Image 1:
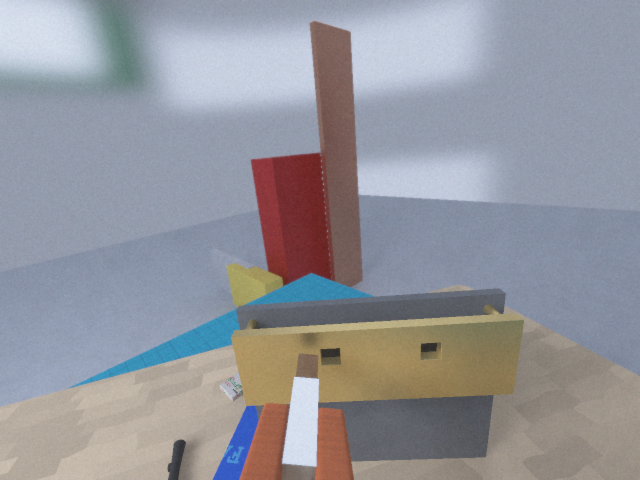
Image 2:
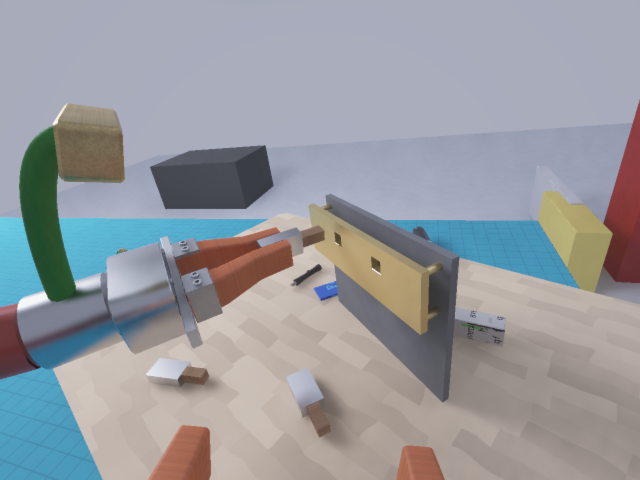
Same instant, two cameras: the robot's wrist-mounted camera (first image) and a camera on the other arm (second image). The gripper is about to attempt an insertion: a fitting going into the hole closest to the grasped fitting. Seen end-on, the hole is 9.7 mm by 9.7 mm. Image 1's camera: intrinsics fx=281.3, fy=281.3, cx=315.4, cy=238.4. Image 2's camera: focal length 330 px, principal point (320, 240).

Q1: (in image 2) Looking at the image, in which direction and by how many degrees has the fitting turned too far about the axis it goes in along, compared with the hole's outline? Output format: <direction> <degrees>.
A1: clockwise 10
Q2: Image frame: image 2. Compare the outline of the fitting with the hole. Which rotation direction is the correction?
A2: Counterclockwise
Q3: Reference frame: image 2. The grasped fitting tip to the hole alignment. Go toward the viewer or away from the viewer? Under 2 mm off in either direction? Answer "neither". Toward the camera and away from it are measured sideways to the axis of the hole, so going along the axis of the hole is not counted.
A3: Toward
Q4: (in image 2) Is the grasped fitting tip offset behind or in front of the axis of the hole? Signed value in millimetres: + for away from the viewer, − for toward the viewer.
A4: 6.9
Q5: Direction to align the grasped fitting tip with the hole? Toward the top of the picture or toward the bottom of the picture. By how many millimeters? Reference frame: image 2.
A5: Down, 9.4 mm
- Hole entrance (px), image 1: (330, 357)
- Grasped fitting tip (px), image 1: (307, 361)
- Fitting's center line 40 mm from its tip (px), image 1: (300, 447)
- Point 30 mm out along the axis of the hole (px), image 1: (332, 409)
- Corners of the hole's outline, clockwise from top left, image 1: (320, 349), (339, 348), (341, 364), (322, 365)
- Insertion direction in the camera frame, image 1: [0.03, -0.30, 0.95]
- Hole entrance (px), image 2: (337, 239)
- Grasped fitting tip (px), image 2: (321, 232)
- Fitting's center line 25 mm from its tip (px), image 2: (293, 242)
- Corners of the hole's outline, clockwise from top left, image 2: (334, 231), (340, 235), (341, 246), (335, 242)
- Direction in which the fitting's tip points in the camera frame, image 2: [0.87, -0.32, 0.37]
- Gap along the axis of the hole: 8.0 mm
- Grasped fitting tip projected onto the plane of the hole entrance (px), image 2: (330, 229)
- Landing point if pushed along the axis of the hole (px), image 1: (308, 350)
